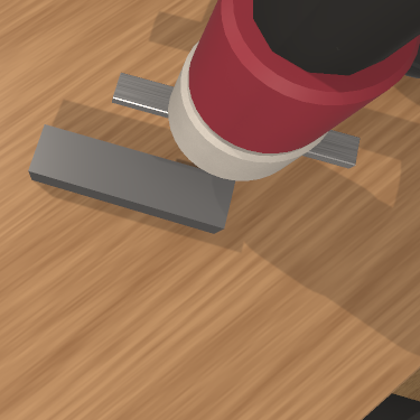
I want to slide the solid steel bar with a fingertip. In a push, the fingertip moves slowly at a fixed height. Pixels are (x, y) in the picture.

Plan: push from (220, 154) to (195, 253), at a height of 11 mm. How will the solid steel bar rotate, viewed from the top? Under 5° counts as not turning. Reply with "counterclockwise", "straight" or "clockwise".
clockwise
